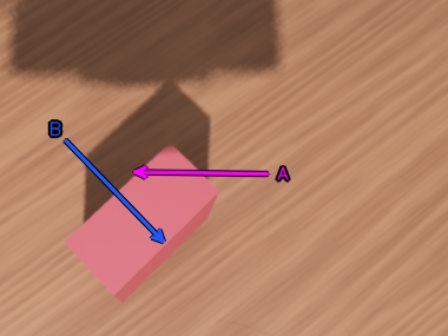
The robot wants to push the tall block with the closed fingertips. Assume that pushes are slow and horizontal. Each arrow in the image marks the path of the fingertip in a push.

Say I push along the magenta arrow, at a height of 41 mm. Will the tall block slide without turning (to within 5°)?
No.
